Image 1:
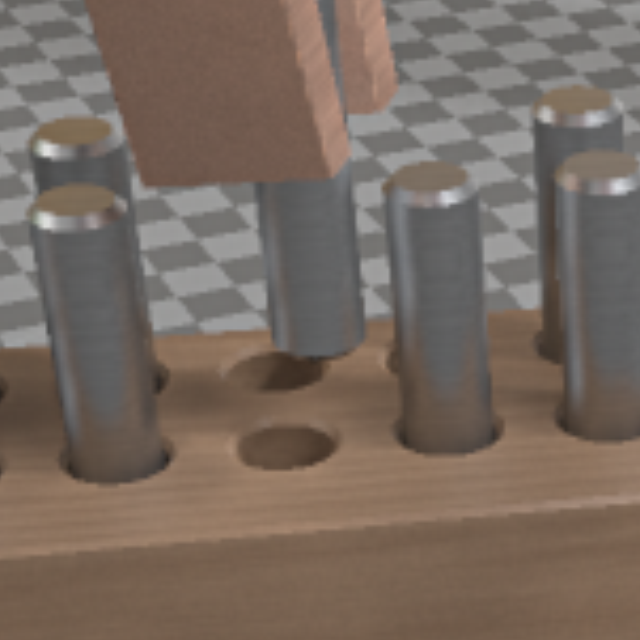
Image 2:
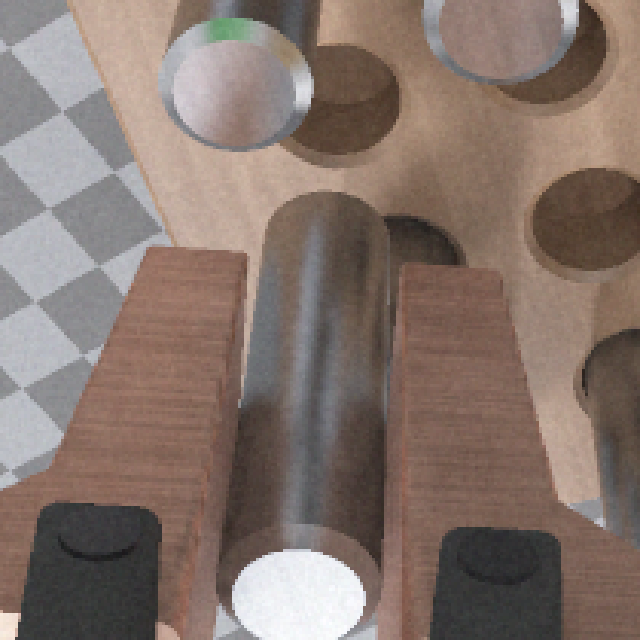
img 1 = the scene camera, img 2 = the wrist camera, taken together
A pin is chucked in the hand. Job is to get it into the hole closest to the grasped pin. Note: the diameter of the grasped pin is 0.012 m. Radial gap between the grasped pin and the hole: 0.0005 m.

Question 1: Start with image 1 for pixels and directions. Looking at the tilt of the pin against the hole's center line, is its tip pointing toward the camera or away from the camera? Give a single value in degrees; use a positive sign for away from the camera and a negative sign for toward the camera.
0
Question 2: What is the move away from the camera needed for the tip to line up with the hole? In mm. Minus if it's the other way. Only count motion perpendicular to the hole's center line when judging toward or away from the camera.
2.1
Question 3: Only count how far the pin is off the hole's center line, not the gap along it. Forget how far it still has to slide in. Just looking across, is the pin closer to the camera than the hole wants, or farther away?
closer
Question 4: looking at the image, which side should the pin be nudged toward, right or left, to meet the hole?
left
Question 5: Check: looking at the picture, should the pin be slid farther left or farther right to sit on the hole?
Farther left
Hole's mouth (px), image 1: [284, 442]
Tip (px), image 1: [320, 344]
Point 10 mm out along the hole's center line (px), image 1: [276, 371]
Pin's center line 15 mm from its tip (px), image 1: [308, 231]
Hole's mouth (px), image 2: [336, 105]
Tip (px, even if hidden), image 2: [327, 237]
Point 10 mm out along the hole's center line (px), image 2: [332, 156]
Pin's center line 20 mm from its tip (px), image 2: [316, 369]
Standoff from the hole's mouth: 14.4 mm
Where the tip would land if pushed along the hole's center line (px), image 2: [334, 158]
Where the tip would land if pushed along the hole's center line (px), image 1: [330, 446]
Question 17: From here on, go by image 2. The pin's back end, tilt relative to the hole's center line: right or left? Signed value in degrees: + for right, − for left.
0
